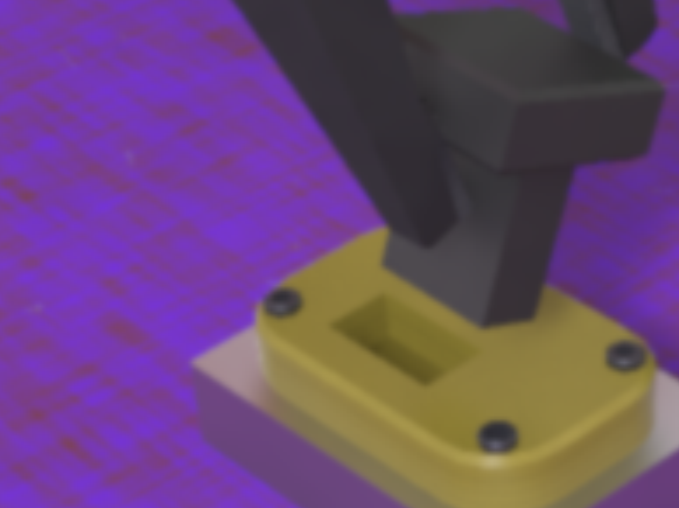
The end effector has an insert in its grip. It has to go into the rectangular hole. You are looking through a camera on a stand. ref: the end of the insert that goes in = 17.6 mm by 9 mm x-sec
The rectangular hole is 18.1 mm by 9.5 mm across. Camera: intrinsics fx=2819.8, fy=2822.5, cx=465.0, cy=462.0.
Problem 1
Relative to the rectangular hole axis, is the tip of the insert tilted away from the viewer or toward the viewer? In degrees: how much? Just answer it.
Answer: Toward, 13°

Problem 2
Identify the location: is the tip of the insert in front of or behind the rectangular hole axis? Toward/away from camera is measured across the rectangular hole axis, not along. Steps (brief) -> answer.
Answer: Tip at [457, 293], rectangular hole at [404, 338]
Gap along the axis ≈ 11.6 mm
Pushed straight in, it lands at [463, 371]
Its miss has a component of 38.2 px toward the viewer
Scale that way ≈ 4.98 px/mm
Offset = 38.2 / 4.98 = 7.7 mm
Final answer: In front

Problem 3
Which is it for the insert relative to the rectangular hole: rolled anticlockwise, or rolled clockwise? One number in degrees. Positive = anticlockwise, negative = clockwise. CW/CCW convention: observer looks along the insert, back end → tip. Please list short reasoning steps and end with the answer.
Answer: Across its tip, its midline runs from [407, 261] to [508, 325]
Matched to the rectangular hole, that would run from [407, 261] to [508, 325]
So it's rolled about 0°
Final answer: 0

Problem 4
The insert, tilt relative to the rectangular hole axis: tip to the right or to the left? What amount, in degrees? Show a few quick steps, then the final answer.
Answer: Tip at [457, 293]
30 mm back along its center line: [518, 52]
If it were straight, that would be at [440, 72]
The difference has a component of 80.7 px to the right
At about 8.96 px/mm, that's 80.7 / 8.96 = 9.0 mm
Its back end leans asin(9.0 / 30) = 17° that way, so its tip points to the left
Final answer: Left, 17°
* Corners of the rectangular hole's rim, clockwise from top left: [327, 325], [385, 292], [483, 351], [425, 386]
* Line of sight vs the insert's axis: 68°
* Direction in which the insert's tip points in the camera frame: [-0.23, 0.88, 0.42]
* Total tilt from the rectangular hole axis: 22°
